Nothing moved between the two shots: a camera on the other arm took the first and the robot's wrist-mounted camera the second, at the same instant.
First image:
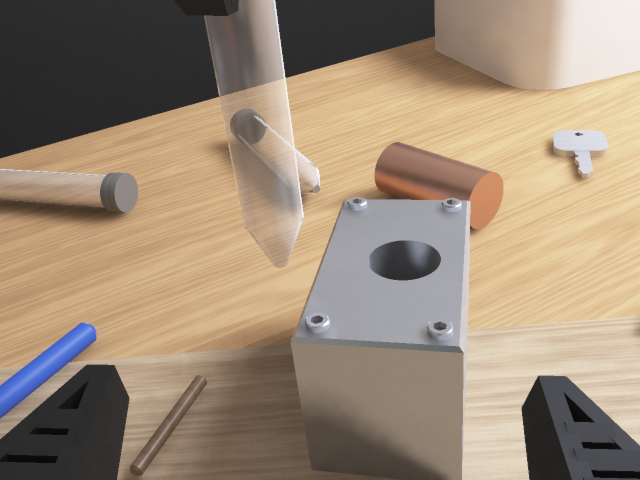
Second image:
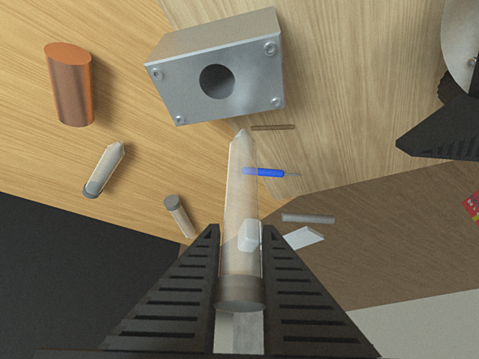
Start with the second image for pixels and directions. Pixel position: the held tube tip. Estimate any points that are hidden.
[243, 131]

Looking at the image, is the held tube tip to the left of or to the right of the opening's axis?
right

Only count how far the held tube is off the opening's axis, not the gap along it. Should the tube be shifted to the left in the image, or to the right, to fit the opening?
It should be shifted to the left.

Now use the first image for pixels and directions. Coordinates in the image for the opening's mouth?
[404, 259]

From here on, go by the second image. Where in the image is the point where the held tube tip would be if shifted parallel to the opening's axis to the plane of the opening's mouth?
[243, 128]

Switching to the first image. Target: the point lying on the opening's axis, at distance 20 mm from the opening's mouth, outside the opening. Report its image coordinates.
[401, 193]

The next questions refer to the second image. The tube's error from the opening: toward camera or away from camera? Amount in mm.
Away from camera, 28.4 mm.

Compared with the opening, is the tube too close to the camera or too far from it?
Too far

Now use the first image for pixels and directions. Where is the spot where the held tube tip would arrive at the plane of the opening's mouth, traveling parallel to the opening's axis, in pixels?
[281, 271]

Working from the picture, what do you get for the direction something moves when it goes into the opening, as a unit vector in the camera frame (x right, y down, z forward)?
[0.10, 0.85, 0.52]

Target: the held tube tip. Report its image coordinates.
[280, 263]

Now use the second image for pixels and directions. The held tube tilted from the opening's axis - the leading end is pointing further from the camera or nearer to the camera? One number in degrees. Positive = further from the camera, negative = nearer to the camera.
0

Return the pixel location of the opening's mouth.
[217, 82]

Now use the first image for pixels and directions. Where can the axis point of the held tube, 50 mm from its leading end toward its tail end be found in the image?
[251, 84]

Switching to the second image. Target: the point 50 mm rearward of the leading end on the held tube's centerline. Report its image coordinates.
[242, 195]

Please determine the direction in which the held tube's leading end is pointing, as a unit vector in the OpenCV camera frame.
[0.03, -0.76, 0.65]

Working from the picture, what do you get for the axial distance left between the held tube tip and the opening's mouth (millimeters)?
2.4 mm

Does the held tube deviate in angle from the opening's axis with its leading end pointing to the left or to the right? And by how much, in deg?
0 deg
